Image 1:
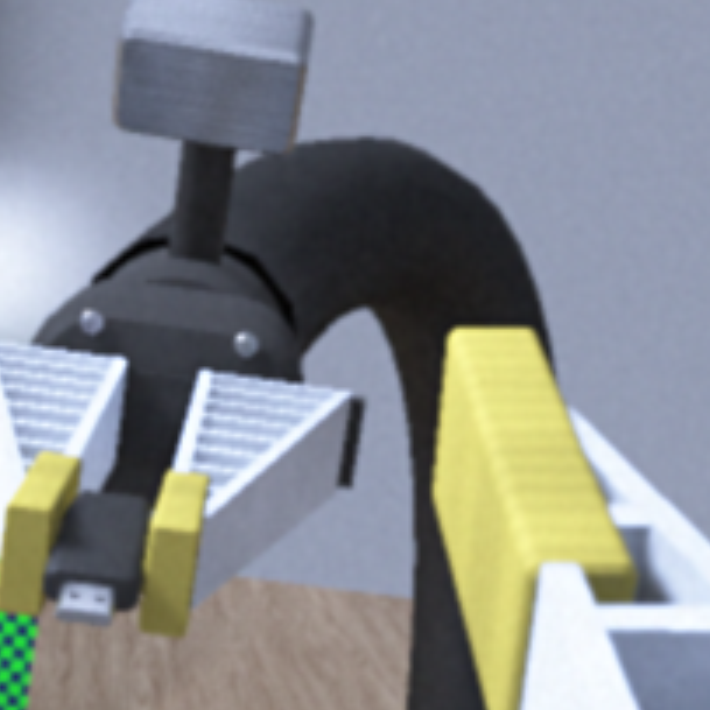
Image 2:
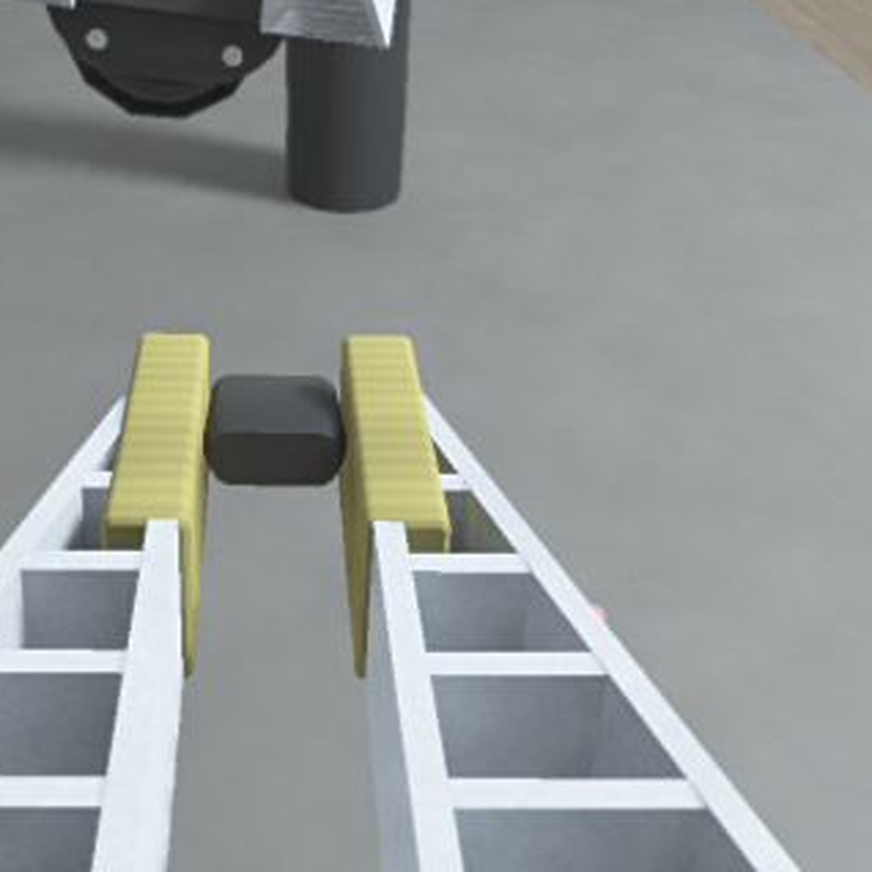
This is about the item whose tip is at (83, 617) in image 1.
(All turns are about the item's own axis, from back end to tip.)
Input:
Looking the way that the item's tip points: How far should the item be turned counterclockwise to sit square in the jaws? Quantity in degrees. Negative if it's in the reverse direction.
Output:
0.5
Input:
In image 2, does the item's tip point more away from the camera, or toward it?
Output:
Away
